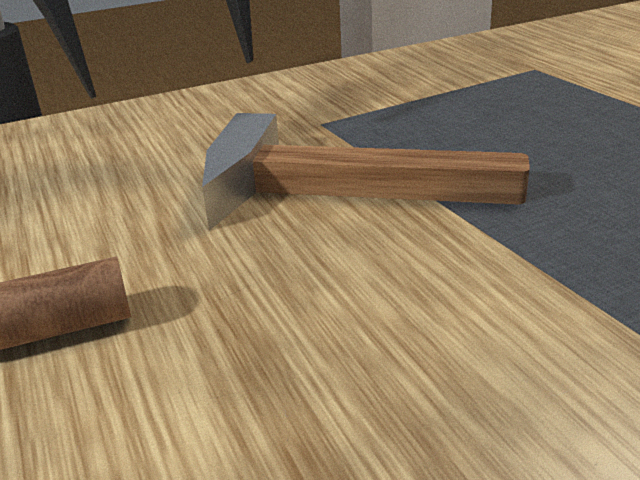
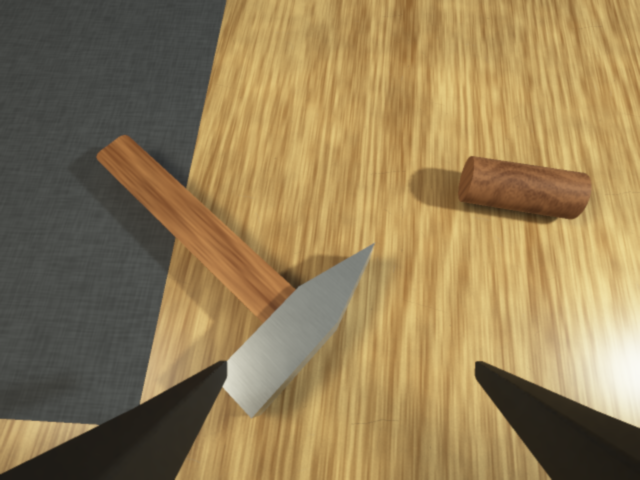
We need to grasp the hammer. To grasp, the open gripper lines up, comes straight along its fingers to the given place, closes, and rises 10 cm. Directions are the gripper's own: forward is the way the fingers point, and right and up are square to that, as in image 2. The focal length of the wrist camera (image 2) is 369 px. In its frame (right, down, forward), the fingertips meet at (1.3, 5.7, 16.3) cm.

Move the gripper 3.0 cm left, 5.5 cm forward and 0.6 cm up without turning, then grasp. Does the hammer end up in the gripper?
No.

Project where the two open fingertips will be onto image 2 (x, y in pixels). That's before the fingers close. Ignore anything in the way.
(202, 321) and (386, 321)

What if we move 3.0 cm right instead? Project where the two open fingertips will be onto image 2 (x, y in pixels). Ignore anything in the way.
(294, 368) and (543, 369)

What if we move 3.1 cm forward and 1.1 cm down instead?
(243, 366) and (451, 366)
